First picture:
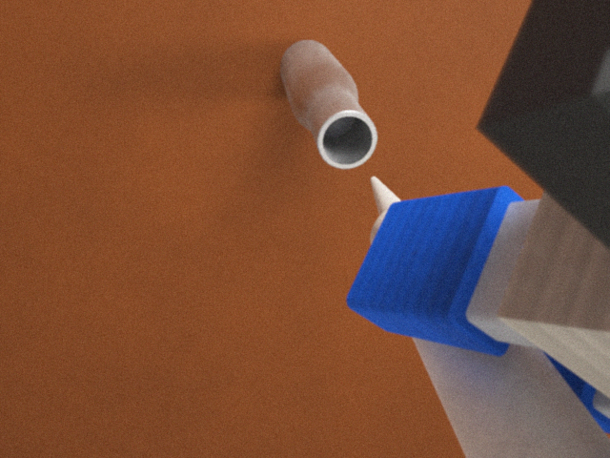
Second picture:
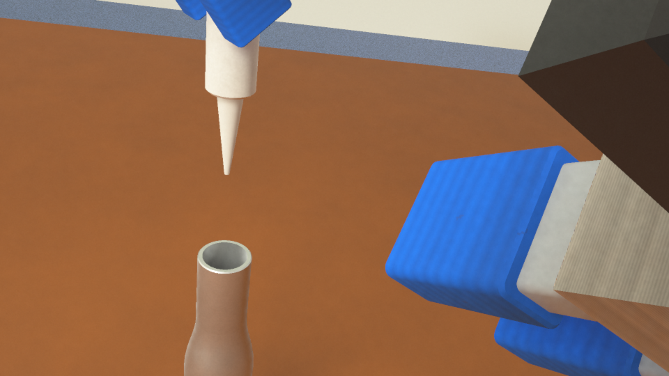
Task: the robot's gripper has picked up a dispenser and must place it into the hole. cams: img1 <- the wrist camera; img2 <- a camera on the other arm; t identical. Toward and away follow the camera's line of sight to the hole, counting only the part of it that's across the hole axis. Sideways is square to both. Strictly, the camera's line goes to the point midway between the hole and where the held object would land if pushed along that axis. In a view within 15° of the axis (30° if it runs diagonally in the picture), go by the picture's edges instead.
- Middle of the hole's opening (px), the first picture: (347, 141)
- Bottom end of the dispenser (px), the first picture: (373, 179)
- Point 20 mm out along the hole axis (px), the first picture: (359, 162)
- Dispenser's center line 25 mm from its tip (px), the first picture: (398, 222)
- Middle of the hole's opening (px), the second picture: (225, 255)
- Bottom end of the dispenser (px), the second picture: (226, 173)
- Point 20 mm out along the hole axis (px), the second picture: (227, 211)
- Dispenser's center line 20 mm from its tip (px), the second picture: (229, 120)
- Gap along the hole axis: 36.2 mm
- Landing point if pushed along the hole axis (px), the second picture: (222, 257)
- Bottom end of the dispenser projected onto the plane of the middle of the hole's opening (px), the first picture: (349, 137)

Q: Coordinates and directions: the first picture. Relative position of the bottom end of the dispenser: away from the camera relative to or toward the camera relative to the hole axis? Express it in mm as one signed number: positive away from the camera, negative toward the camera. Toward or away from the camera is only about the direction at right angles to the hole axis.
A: -0.9

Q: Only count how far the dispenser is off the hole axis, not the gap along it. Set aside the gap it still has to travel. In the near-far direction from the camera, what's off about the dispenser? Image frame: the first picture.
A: It's too near the camera.

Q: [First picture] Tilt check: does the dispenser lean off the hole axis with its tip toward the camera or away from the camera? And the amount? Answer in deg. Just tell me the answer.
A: 0°

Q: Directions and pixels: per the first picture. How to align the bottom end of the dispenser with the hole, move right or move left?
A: Left

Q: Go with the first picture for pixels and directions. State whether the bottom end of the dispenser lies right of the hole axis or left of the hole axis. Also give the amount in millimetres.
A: 1.0 mm right

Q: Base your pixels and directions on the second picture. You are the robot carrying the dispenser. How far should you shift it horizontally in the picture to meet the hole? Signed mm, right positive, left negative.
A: +0.9 mm
